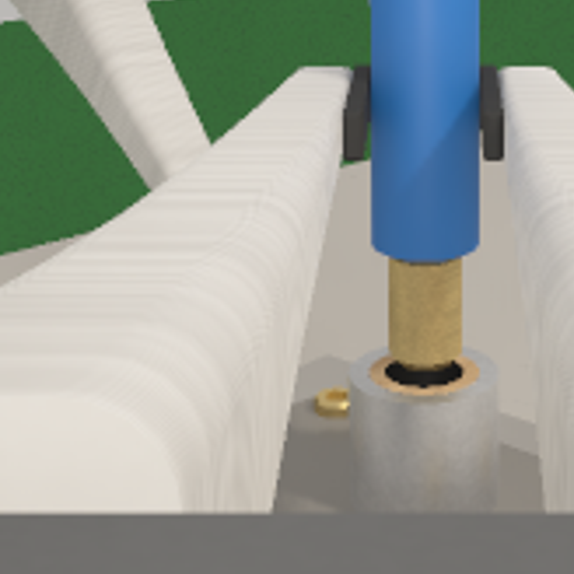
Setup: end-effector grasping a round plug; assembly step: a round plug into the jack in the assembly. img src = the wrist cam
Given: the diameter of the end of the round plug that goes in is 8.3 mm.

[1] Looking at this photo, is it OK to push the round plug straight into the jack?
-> Yes. It's lined up and straight, so guide it straight in.

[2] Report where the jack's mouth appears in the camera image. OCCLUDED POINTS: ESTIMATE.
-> [424, 371]

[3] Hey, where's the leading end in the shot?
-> [425, 360]

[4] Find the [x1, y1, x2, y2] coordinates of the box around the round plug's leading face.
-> [400, 350, 450, 371]

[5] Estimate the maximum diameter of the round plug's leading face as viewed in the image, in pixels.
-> 50

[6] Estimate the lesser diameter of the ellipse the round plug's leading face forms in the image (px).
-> 20

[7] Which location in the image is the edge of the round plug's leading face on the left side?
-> [400, 361]

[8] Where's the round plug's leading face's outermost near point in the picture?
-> [425, 371]

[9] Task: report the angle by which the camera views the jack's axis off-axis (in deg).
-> 67

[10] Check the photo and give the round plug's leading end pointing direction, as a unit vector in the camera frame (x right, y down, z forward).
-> [0.00, 0.99, 0.15]

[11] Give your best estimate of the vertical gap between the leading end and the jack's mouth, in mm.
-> 1

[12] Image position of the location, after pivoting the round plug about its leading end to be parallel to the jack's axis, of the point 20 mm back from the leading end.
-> [425, 191]

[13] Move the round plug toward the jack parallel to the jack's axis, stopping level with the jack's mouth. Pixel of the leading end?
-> [425, 371]
